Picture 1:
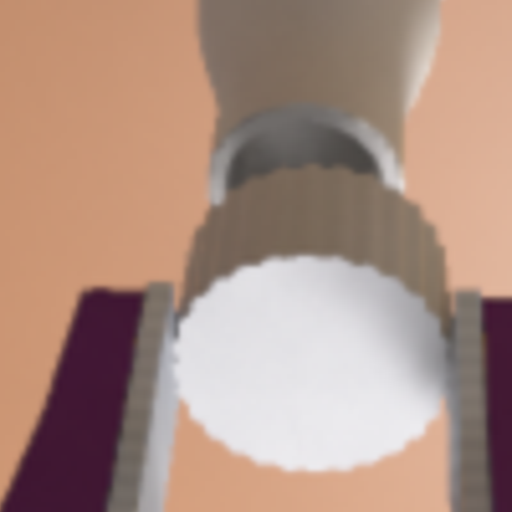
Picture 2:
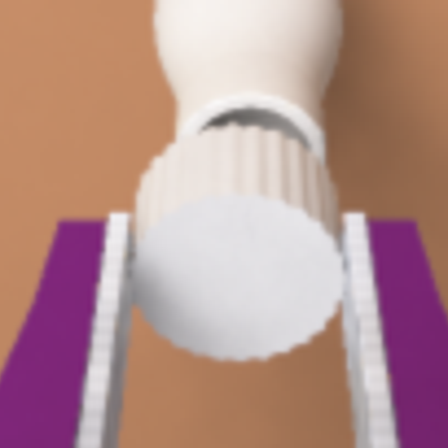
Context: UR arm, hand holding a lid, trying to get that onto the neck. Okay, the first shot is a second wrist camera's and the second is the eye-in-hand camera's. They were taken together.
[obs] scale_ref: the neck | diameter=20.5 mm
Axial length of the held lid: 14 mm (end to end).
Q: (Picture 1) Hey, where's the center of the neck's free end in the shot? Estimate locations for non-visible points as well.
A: (304, 191)

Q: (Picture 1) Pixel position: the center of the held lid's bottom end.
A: (317, 275)

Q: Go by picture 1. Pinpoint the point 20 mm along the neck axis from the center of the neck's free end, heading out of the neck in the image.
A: (295, 309)

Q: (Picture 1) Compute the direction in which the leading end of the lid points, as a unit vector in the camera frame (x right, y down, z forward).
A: [0.04, -0.66, 0.75]

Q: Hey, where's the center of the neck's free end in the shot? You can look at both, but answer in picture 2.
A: (250, 159)

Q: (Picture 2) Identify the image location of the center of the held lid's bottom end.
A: (237, 208)

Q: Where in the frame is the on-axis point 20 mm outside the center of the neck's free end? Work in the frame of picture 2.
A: (251, 249)

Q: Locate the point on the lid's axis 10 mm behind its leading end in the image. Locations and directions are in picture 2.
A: (237, 257)

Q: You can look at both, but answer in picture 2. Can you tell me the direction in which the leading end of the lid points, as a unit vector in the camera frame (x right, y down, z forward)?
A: [0.00, -0.54, 0.84]

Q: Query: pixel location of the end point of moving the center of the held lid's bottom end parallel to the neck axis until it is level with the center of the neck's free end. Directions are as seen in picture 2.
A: (237, 152)

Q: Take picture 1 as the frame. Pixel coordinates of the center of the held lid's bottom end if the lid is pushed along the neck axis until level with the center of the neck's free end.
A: (321, 201)

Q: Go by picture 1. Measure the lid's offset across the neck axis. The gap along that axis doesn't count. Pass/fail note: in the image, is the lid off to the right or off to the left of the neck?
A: Off to the right

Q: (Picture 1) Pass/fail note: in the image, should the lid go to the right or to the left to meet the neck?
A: To the left

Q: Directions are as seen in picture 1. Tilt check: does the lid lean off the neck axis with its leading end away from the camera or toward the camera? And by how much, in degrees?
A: 0°

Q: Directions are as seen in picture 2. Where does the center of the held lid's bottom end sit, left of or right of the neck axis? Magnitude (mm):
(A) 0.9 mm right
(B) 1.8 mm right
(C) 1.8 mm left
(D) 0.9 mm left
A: C

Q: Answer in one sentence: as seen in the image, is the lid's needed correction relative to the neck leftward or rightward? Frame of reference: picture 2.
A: Its needed correction is rightward.
